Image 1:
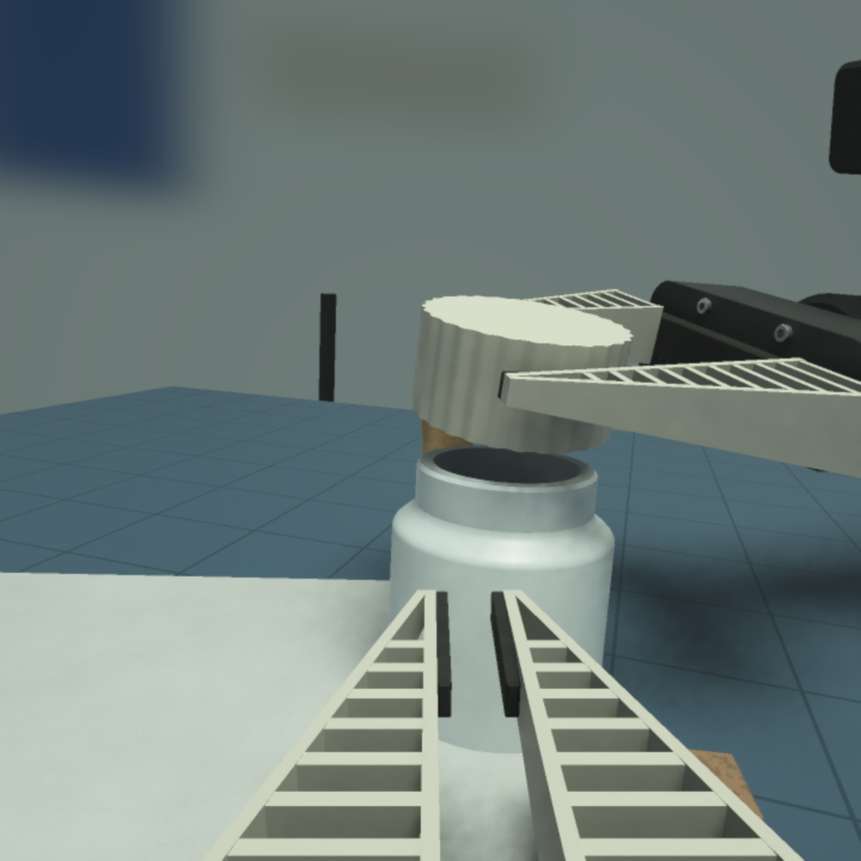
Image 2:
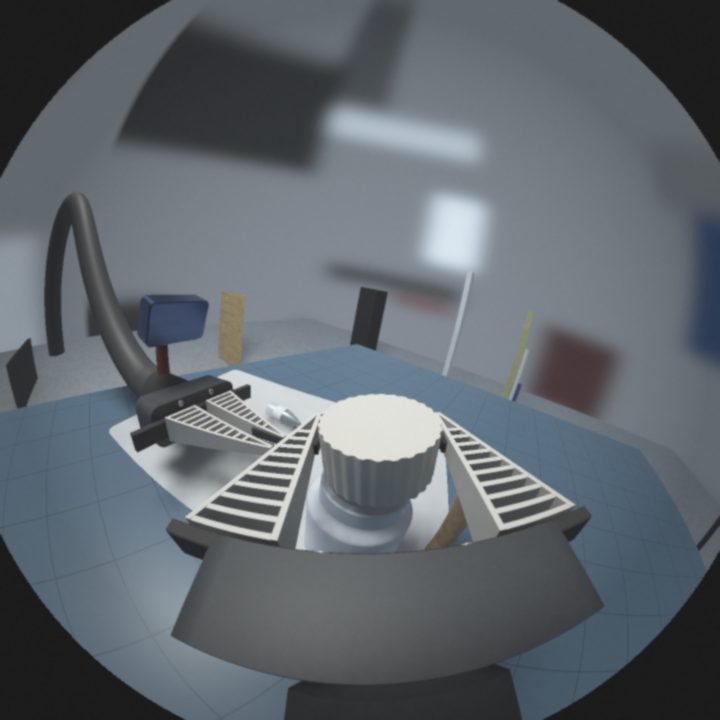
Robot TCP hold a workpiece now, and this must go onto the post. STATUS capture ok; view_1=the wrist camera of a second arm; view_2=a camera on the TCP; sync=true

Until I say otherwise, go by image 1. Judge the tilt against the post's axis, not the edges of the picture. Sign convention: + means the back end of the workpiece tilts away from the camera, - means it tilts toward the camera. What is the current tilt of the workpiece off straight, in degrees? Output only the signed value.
-10
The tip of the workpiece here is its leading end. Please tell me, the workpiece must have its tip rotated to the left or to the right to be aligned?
To the right.
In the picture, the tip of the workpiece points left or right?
left
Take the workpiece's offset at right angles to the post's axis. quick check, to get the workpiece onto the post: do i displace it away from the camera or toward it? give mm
toward the camera, 3 mm
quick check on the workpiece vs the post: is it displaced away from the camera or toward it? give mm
away from the camera, 3 mm
